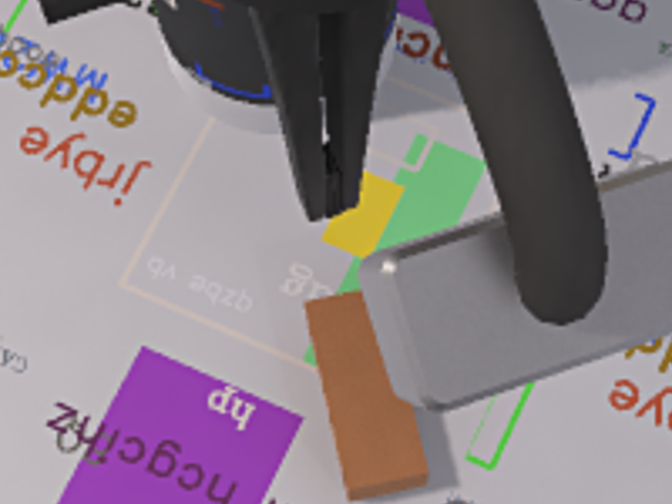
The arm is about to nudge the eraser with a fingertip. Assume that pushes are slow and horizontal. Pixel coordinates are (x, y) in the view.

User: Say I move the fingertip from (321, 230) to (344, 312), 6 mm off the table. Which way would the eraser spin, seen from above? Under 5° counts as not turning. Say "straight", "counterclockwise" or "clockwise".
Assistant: straight
